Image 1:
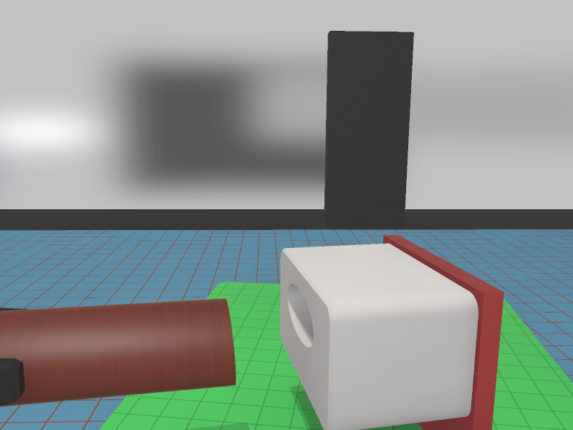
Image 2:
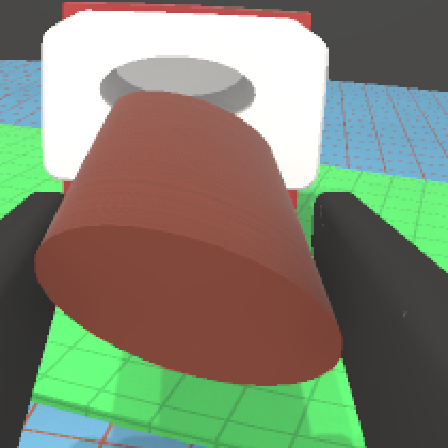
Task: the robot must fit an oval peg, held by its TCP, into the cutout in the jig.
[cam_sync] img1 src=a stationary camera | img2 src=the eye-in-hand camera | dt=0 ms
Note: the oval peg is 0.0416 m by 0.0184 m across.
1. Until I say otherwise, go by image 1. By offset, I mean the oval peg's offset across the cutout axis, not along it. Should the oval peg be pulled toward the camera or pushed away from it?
pushed
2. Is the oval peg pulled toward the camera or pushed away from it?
pulled
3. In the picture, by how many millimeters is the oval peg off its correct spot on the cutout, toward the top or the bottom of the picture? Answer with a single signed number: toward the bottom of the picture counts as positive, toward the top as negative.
+7.2 mm
